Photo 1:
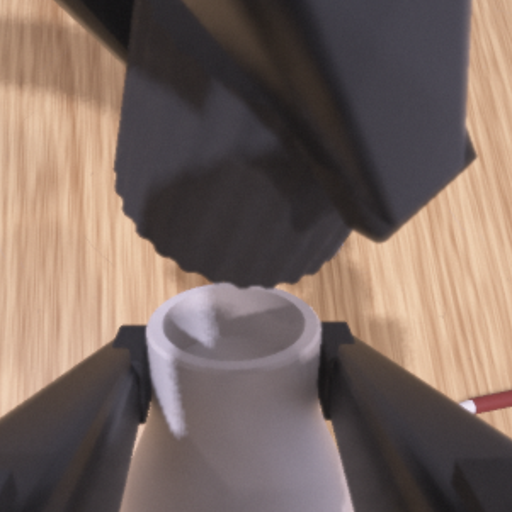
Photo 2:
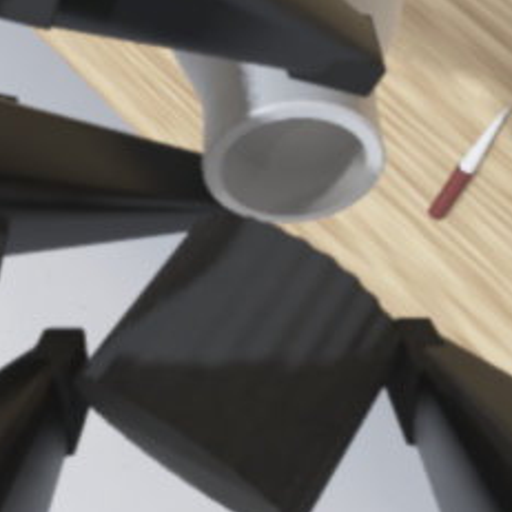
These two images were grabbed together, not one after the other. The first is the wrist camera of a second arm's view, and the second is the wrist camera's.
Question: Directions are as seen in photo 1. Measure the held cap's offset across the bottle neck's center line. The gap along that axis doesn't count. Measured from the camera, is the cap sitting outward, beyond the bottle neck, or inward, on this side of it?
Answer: Inward
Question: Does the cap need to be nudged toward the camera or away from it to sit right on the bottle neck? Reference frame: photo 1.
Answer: Away from it
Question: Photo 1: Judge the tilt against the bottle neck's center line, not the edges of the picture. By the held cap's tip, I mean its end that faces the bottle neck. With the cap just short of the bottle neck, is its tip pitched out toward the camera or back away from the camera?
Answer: Back away from the camera
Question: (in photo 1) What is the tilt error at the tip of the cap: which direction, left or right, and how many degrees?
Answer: Left, 16°
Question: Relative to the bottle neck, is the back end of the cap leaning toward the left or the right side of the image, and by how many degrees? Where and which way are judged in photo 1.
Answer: Toward the right side, 16 degrees
